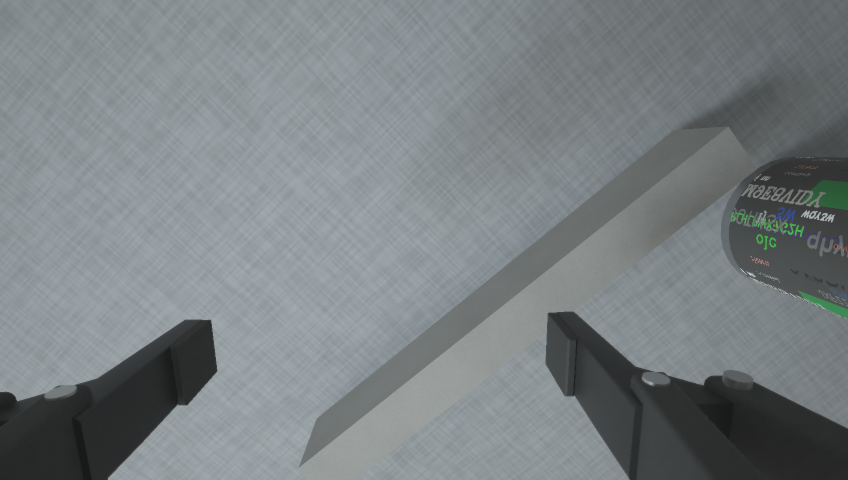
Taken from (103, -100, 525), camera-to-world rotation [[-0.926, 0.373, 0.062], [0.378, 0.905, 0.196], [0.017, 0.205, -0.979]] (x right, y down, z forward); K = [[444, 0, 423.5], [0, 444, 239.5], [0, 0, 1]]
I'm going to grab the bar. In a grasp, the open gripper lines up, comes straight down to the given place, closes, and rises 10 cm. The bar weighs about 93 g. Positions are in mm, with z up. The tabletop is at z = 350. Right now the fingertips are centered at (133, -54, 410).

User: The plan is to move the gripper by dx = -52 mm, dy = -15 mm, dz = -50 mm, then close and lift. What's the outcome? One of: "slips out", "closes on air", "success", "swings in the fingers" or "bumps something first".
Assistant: bumps something first

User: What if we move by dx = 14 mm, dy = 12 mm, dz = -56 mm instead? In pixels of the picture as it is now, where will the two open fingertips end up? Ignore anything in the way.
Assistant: (260, 321) and (485, 316)

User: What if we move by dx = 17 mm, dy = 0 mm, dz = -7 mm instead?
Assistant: (175, 355) and (486, 348)
